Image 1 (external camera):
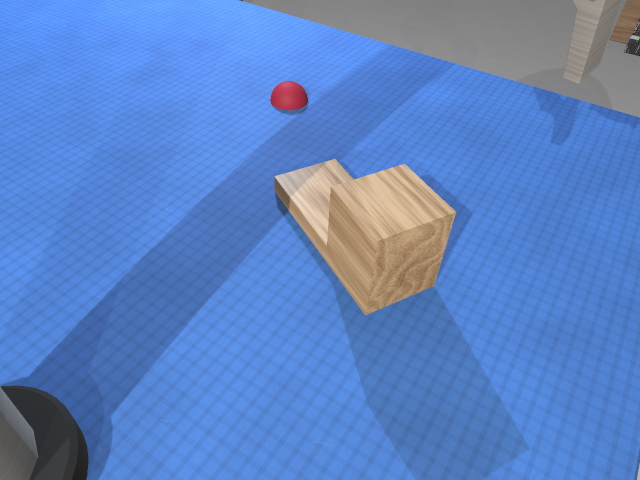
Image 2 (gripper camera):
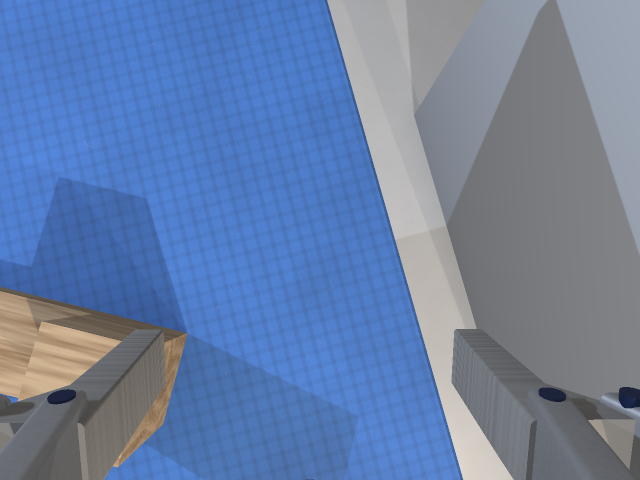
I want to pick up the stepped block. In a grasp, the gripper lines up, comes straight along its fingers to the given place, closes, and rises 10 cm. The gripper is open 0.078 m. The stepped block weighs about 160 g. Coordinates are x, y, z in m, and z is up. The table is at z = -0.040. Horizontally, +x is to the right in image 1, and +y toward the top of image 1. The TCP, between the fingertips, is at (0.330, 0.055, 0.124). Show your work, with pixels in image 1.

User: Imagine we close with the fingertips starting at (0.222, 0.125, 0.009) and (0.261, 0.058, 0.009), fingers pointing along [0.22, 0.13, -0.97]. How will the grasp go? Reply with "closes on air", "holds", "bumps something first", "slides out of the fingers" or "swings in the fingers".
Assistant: Open fingertips: (367, 209) and (446, 291)
Their height above the table: 0.049 m
Way in: a finger hits the stepped block at (346, 186).
Answer: bumps something first
